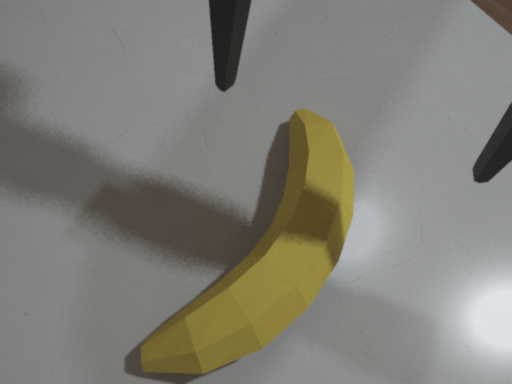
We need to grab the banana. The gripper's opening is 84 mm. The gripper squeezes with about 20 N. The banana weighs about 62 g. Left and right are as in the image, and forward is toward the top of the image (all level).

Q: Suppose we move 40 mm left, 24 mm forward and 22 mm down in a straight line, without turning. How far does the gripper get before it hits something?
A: All the way
